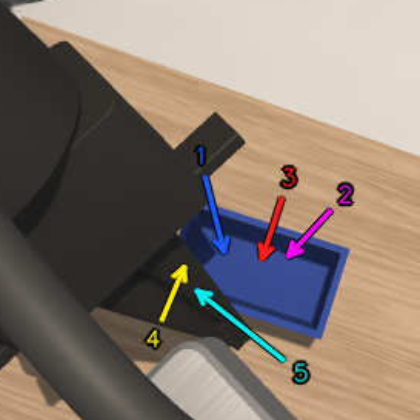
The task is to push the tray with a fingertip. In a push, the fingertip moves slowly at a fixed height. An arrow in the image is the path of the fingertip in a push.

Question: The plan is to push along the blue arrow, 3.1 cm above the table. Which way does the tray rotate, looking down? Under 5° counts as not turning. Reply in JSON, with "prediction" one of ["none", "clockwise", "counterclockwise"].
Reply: {"prediction": "counterclockwise"}
